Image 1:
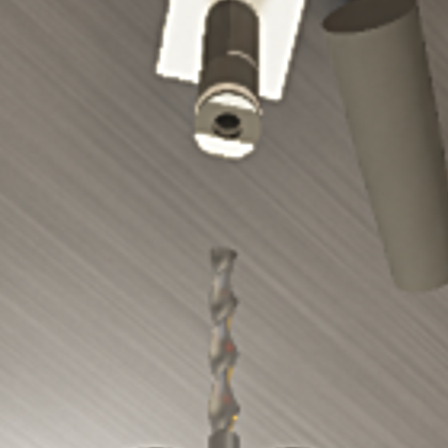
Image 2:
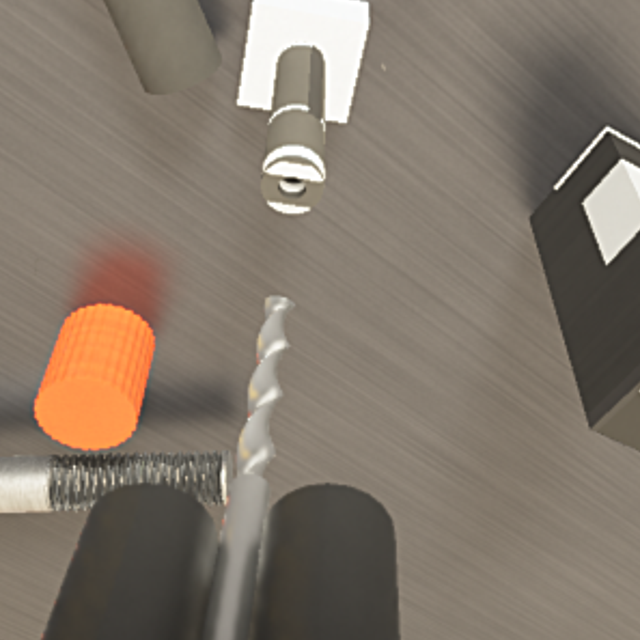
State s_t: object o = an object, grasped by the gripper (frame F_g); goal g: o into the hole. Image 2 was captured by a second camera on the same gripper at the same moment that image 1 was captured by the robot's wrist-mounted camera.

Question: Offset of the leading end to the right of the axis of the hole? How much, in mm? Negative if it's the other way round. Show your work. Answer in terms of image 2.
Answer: Leading end at (279, 302), hole at (292, 187)
Gap along the axis ≈ 26.5 mm
Pushed straight in, it lands at (290, 166)
Its miss has a component of 3.2 px left
Scale that way ≈ 7.76 px/mm
Offset = 3.2 / 7.76 = 0.4 mm
Final answer: -0.4

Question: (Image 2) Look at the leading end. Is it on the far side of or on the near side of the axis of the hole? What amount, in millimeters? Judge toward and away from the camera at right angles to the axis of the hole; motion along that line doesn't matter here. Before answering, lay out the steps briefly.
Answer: Image 2: leading end at (279, 302), hole at (292, 187)
Image 1: leading end at (224, 252), hole at (227, 127)
Let g be the gap along the axis, d the offset away from image 2's camera, and s the offset to the right in image 2
s ≈ -0.4 mm
In image 2 it looks 12.1 mm out along the axis: 0.56 g + 0.83 d = 12.1
In image 1 it looks 13.3 mm out along the axis: 0.39 g - 0.92 d - 0.07 s = 13.3
Solving: g = 26.4 mm, d = -3.2 mm
Final answer: Near side, 3.2 mm

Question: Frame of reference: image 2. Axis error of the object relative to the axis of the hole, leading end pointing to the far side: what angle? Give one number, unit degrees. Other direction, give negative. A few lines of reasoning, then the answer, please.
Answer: If it were straight, the object would be seen about 41° from end-on
It's seen about 30° from end-on
Its rear end leans 41 - 30 = 11° to the near side, so its leading end points to the far side
Final answer: 11

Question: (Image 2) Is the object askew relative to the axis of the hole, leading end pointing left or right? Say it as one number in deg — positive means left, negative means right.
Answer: -2
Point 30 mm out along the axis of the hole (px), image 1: (222, 241)
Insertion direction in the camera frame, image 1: [0.02, -0.62, 0.78]
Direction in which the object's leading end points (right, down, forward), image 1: [0.00, -0.76, 0.66]
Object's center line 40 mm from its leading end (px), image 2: (231, 608)
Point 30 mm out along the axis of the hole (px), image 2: (280, 348)
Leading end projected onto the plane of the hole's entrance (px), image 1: (228, 151)
